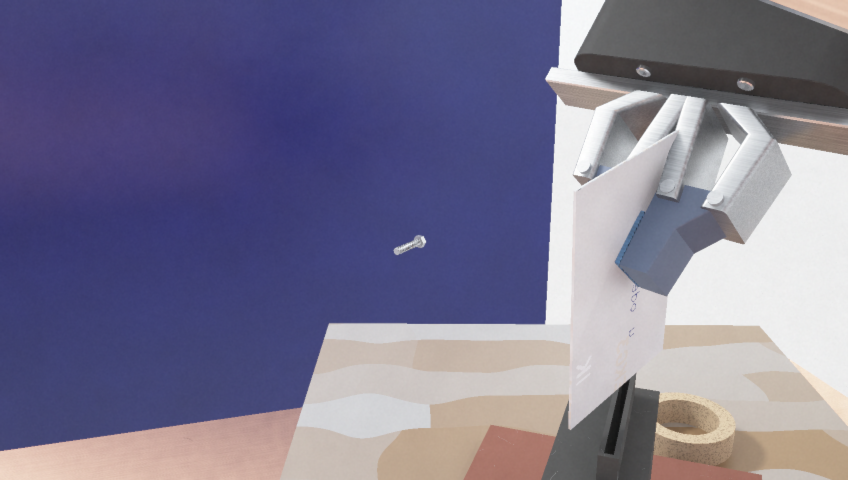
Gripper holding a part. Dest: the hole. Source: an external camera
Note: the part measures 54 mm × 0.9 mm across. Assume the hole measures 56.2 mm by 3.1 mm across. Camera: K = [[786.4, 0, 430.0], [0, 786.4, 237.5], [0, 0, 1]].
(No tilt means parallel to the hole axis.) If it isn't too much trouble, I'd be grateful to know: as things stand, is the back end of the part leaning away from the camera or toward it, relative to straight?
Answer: Toward
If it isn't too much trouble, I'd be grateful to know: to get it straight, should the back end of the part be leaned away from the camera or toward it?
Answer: Away
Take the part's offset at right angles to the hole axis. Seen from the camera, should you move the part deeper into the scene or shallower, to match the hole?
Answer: Deeper
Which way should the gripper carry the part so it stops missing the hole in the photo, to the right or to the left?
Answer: It should carry it to the right.
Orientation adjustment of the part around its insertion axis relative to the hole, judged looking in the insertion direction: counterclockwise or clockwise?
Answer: counterclockwise
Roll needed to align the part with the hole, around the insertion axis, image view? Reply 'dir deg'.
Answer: ccw 27.2
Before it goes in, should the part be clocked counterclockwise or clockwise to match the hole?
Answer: counterclockwise
